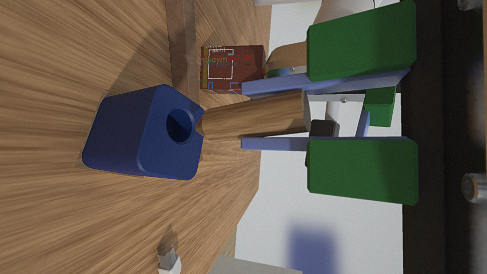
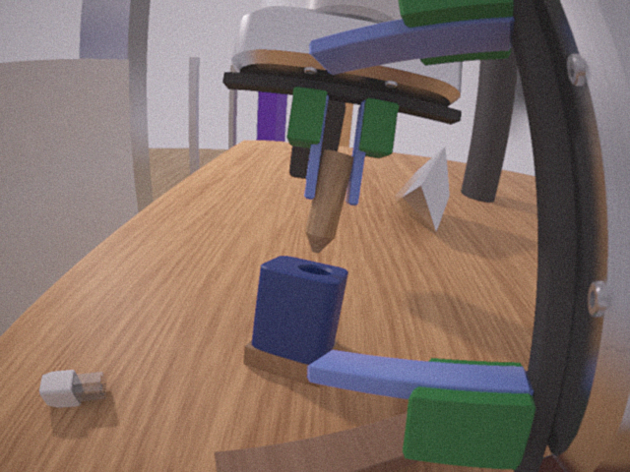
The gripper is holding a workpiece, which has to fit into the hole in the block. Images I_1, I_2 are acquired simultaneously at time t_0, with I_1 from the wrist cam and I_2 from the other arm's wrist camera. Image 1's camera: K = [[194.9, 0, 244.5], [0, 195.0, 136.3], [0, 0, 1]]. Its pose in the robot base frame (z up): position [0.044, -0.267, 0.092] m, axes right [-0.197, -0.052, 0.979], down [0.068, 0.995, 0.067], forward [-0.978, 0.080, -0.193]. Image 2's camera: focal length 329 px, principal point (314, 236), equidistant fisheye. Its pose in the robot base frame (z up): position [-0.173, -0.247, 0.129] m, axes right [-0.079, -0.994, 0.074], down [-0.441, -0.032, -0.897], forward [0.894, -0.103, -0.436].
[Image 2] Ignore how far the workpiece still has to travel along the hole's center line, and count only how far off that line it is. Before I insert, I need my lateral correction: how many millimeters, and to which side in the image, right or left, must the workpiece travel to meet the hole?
1 mm, right
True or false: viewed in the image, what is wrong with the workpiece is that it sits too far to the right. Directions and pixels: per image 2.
False
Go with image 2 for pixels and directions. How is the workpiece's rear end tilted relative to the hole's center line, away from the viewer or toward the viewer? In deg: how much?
away, 1°
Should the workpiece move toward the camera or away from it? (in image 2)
away
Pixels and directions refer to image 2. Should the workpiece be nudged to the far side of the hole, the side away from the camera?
Yes
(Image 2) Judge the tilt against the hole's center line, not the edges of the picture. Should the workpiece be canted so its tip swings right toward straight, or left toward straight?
Right
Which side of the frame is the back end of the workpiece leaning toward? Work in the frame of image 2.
Right
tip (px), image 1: (197, 128)
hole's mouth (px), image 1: (181, 125)
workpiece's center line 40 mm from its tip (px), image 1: (284, 113)
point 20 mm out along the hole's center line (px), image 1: (217, 122)
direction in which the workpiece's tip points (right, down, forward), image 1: [-0.88, 0.10, 0.47]
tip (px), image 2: (315, 252)
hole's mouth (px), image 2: (315, 269)
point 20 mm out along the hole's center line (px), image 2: (322, 228)
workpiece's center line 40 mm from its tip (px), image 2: (335, 169)
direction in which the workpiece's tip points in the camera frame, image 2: [-0.23, 0.96, 0.14]
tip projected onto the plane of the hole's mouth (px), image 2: (312, 269)
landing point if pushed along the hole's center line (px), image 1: (183, 128)
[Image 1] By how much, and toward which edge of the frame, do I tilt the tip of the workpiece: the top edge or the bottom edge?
4° toward the top edge
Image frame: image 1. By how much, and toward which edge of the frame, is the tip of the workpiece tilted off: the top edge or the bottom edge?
4° toward the bottom edge
